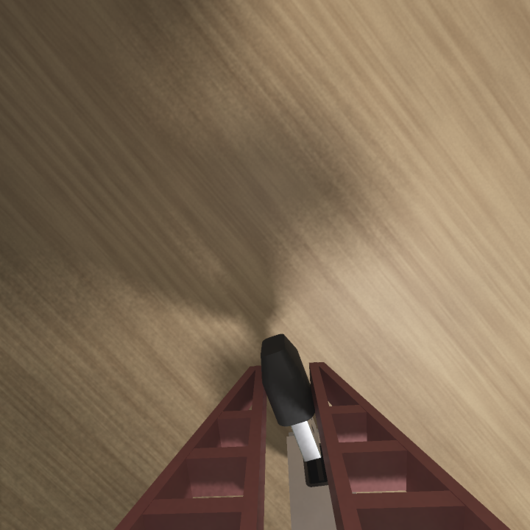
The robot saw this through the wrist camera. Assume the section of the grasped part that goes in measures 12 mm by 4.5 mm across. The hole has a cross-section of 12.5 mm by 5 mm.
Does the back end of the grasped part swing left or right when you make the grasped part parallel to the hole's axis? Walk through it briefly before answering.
Leading end at (310, 443)
20 mm back along its center line: (285, 377)
If it were straight, that would be at (298, 376)
The difference has a component of 12.7 px left
At about 3.87 px/mm, that's 12.7 / 3.87 = 3.3 mm
Its back end leans asin(3.3 / 20) = 9° that way, so its leading end points right
=> Right

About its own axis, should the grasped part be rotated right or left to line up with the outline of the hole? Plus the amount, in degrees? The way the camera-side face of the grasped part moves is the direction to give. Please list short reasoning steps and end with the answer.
Across its leading end, its midline runs from (302, 445) to (318, 440)
Matched to the hole, that would run from (302, 445) to (318, 440)
So it's rolled about 0°
=> 0 degrees

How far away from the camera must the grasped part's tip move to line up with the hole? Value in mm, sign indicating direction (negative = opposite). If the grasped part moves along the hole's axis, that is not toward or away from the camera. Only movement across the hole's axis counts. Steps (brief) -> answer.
Leading end at (310, 443), hole at (315, 463)
Gap along the axis ≈ 9.7 mm
Pushed straight in, it lands at (316, 473)
Its miss has a component of 9.8 px toward the camera
Scale that way ≈ 3.07 px/mm
Offset = 9.8 / 3.07 = 3.2 mm
=> 3.2

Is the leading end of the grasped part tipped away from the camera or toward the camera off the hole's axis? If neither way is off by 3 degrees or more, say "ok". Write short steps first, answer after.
If it were straight, the grasped part would be seen about 48° from end-on
It's seen about 52° from end-on
Its back end leans 52 - 48 = 4° away from the camera, so its leading end points toward the camera
=> Toward

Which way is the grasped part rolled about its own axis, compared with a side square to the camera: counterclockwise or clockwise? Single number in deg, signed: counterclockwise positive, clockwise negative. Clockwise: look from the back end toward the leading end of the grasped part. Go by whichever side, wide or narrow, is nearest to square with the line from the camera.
-9
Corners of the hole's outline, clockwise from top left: (304, 447), (321, 445), (328, 482), (309, 484)
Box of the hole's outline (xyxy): [304, 445, 328, 484]
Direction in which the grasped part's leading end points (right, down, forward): [0.35, 0.93, 0.12]
